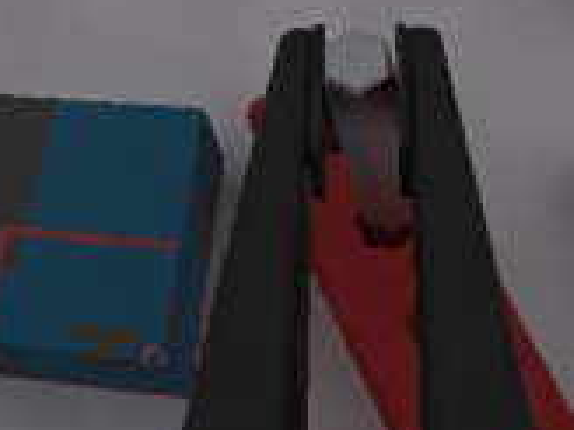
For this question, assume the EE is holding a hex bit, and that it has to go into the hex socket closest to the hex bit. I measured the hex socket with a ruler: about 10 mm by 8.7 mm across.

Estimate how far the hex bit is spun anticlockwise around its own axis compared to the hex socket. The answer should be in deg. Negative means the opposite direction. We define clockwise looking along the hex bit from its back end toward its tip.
-24
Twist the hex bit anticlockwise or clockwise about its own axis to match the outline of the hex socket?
anticlockwise
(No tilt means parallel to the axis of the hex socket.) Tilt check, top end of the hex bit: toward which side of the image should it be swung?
Right
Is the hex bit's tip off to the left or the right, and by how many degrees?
The right, 3°
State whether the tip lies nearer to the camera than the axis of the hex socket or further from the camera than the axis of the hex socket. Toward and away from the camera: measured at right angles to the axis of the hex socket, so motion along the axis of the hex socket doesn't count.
further
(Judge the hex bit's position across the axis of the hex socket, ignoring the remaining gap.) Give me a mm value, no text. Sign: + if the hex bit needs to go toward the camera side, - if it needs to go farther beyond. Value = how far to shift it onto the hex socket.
1.4
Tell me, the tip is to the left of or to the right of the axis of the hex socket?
right
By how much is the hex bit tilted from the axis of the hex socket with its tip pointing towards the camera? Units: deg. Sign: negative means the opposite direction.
1
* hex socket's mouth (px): (386, 222)
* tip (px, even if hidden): (391, 204)
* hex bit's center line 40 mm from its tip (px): (356, 66)
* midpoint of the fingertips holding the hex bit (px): (361, 49)
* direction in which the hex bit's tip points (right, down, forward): [0.08, 0.58, 0.81]
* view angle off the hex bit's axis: 25°
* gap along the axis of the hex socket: 3.1 mm
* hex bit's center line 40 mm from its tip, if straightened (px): (377, 70)
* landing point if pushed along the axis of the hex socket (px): (392, 212)
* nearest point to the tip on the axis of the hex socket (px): (385, 214)
